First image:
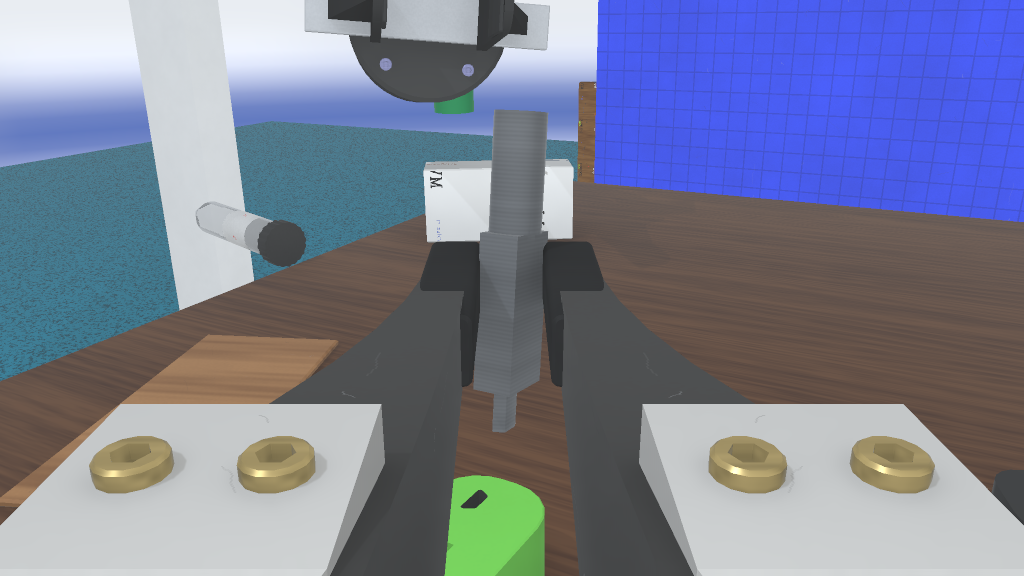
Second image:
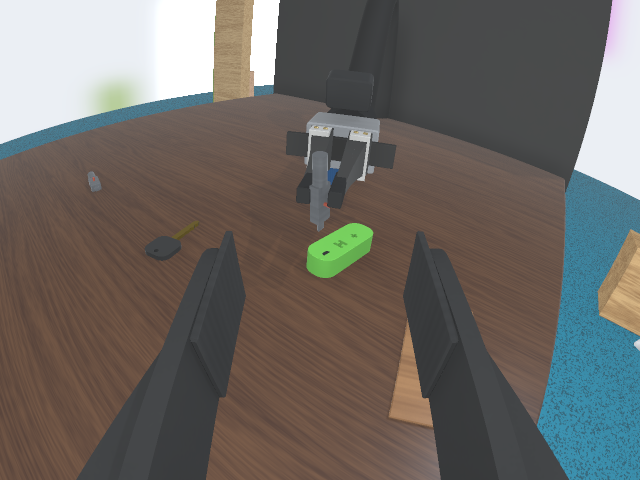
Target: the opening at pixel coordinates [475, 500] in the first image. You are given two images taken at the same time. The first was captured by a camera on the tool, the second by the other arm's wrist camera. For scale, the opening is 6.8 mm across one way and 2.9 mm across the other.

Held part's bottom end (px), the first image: (505, 428)
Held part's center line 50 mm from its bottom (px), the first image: (519, 146)
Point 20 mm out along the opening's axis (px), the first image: (472, 406)
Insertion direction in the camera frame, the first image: [0.01, 0.94, 0.33]
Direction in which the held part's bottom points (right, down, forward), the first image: [-0.05, 0.98, 0.19]
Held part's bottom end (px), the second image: (320, 229)
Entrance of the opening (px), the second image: (325, 252)
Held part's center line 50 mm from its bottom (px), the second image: (320, 163)
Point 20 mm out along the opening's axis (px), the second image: (328, 228)
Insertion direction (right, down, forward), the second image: [-0.09, 0.84, 0.54]
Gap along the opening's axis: 17 mm
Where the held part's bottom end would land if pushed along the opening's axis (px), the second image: (317, 249)
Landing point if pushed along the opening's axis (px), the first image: (506, 506)

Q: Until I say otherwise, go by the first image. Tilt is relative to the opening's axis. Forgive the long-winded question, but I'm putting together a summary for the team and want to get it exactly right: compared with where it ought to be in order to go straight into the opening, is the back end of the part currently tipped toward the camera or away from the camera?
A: Away

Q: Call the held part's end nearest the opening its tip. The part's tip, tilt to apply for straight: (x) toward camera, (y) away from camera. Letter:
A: y

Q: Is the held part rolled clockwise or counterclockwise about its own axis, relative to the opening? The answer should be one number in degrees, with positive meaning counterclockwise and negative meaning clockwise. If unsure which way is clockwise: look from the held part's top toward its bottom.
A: 2.9

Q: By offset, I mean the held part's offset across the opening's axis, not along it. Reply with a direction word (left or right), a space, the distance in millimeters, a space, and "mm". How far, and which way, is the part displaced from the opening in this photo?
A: right 6 mm

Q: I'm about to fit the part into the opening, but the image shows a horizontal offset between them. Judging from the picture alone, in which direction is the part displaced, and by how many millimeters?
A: Right, 6 mm.

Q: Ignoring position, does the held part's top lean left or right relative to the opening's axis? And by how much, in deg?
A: Right, 4.0°

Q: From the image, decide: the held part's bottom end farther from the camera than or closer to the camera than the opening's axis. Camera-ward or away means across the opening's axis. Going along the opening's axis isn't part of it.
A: Closer

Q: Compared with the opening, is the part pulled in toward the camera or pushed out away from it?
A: Pulled in

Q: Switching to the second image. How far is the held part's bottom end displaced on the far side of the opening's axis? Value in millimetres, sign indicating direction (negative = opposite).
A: 3
